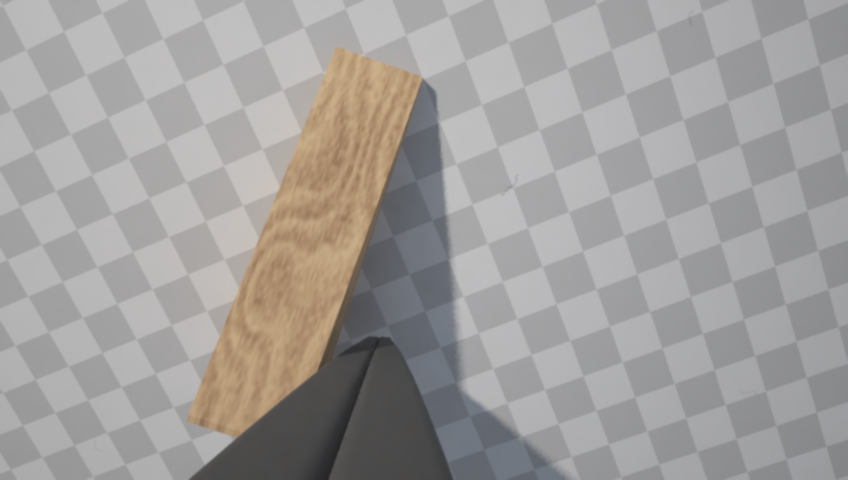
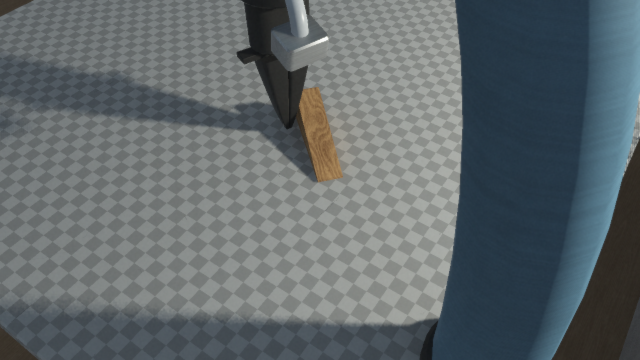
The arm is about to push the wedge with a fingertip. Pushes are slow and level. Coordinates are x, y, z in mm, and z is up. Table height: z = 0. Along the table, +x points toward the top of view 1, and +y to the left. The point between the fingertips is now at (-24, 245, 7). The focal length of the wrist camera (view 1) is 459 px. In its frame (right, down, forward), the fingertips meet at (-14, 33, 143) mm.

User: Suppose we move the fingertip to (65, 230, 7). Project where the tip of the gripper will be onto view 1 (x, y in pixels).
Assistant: (426, 40)

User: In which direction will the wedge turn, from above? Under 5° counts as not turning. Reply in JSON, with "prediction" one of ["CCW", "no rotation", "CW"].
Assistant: {"prediction": "no rotation"}

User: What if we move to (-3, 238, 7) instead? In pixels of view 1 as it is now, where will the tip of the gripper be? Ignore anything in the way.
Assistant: (398, 279)
